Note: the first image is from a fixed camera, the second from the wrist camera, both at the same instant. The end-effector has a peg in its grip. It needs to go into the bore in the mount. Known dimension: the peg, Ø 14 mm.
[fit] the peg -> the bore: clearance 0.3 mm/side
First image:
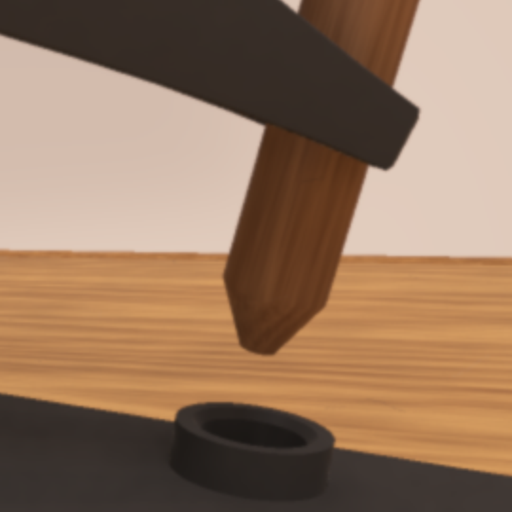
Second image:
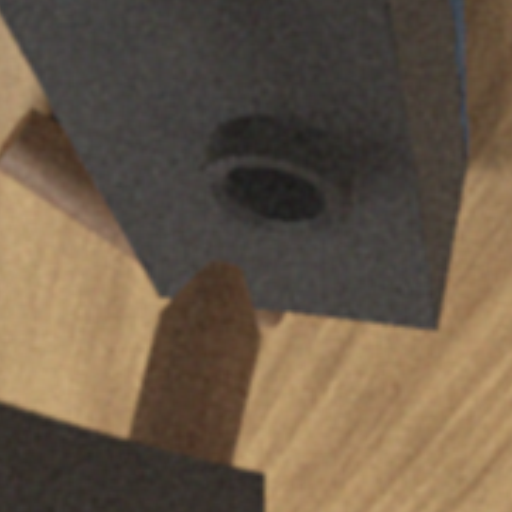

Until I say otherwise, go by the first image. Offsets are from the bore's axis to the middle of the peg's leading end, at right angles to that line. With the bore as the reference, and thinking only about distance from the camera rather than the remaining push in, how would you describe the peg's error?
Closer to the camera than the target
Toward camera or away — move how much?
3.7 mm away from the camera.
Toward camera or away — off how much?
3.7 mm toward the camera.
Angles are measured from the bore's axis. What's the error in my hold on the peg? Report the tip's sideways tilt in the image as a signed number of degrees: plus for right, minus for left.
-7°
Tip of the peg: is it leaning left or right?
Left.
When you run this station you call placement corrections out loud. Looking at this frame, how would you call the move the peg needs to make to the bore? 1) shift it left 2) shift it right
2
